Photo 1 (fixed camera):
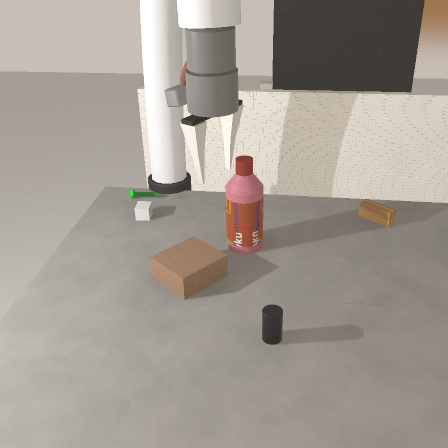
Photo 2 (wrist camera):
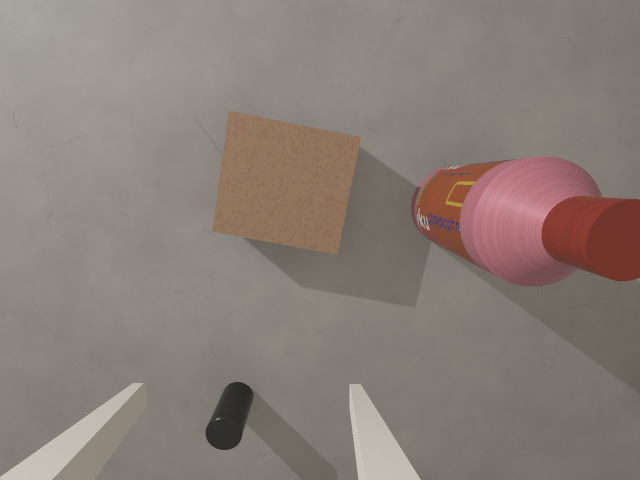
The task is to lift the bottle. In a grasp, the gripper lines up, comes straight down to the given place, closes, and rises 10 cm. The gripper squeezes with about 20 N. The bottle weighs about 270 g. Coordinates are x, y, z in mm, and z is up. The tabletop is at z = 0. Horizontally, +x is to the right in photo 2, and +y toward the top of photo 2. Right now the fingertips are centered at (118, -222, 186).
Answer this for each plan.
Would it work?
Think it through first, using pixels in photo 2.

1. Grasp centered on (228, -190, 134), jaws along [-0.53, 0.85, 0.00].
Open fingertips: (509, 186) and (568, 299)
Their height above the table: 134 mm
Way in: clear.
The fingers overlap it by 26 mm from their tips.
They meet a corner or a slope.
That's too steep for friction to hold.
Answer: No.
